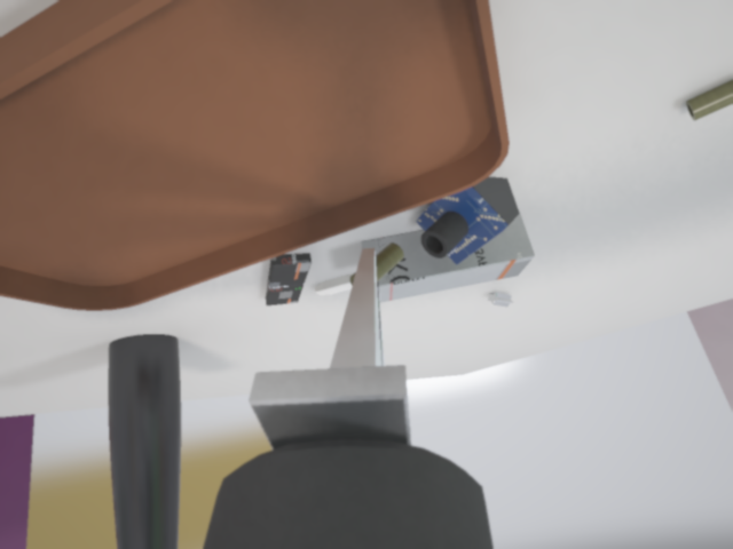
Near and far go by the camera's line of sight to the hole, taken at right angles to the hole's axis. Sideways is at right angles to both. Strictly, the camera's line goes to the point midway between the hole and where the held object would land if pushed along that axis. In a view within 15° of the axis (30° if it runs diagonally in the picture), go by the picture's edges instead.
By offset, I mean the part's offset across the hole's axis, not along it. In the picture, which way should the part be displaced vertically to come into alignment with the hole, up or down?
Down
